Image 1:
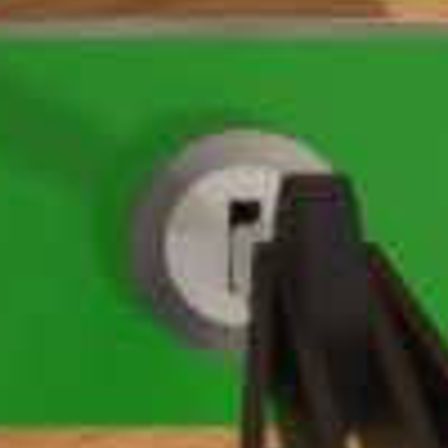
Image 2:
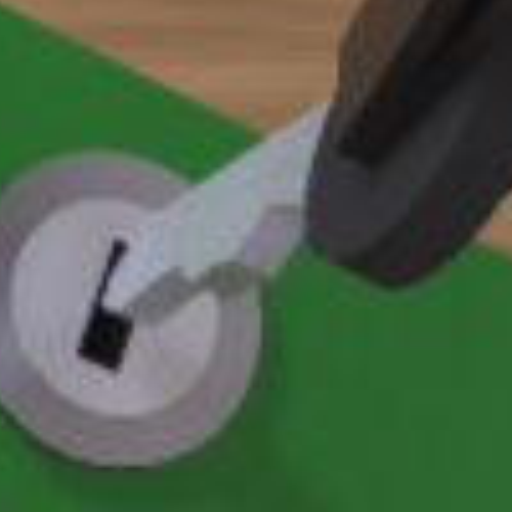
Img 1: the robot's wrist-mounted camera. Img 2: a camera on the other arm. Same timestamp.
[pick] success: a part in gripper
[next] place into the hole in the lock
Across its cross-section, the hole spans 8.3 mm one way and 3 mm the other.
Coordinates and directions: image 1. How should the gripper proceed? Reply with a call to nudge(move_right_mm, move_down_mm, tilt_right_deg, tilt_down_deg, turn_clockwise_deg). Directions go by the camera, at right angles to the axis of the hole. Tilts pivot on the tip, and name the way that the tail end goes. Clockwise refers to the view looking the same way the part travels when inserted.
nudge(0.0, -0.1, 0, 0, 0)
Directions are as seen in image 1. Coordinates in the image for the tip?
[247, 248]
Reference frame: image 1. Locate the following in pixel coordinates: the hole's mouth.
[244, 246]
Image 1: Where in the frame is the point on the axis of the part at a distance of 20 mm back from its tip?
[280, 276]
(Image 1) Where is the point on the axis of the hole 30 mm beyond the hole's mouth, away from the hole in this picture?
[297, 289]
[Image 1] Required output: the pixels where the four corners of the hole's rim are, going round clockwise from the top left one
[228, 198], [262, 198], [261, 293], [227, 293]
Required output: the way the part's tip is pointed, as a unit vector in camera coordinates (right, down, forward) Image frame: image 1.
[0.00, -0.05, 1.00]
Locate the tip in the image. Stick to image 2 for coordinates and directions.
[126, 298]
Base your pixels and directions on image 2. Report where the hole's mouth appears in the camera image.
[116, 305]
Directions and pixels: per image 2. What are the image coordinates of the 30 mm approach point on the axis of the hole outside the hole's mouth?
[352, 158]
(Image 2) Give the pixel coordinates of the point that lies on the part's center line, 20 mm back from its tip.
[277, 204]
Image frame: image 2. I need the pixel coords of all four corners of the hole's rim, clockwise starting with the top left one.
[114, 238], [156, 257], [118, 374], [75, 355]
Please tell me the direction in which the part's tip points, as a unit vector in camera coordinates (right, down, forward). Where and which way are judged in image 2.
[-0.55, 0.37, 0.75]
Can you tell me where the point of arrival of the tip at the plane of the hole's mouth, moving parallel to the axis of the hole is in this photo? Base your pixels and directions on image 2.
[116, 304]
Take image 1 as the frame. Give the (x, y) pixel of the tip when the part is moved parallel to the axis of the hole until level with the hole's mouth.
[245, 247]
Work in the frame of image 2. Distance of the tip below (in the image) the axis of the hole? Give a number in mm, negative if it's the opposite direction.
-0.1
